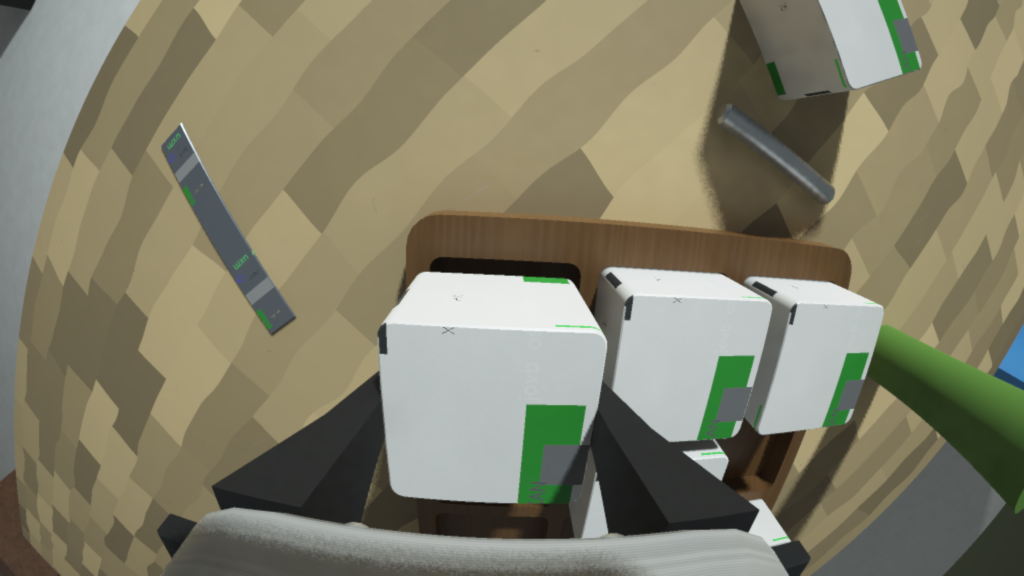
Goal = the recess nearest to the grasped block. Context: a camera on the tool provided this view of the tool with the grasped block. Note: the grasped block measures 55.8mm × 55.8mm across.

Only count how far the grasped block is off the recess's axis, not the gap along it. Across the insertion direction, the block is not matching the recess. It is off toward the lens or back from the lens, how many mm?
Back from the lens, 1.4 mm.
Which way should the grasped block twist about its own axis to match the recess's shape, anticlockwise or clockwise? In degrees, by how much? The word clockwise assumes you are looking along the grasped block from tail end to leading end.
0°
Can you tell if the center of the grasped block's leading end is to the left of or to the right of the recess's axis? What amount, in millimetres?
left, 3.7 mm
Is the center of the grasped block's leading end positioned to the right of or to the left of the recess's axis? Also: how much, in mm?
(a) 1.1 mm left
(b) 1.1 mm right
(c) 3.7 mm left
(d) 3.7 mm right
c
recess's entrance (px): [502, 331]
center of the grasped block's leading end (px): [491, 350]
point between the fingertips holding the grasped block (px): [490, 377]
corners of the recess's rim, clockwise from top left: [429, 256], [582, 263], [567, 397], [430, 391]
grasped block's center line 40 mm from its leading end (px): [489, 408]
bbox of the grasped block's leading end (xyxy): [414, 271, 576, 417]
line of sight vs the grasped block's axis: 24°
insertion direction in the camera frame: [-0.01, -0.27, 0.96]
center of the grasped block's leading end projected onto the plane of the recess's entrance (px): [492, 334]
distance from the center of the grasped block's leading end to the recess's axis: 3.9 mm
